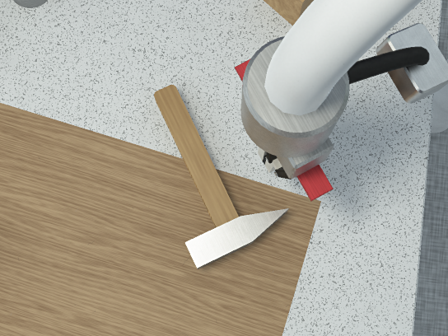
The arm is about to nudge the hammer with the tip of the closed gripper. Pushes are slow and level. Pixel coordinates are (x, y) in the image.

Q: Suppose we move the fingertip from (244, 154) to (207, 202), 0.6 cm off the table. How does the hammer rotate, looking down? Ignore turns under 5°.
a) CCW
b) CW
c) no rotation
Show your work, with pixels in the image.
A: In the image, it goes mostly down.
The center of mass is at (227, 230).
The push's line passes left of the center of mass.
Pushing down, left of the center of mass, turns it counterclockwise.
Answer: a
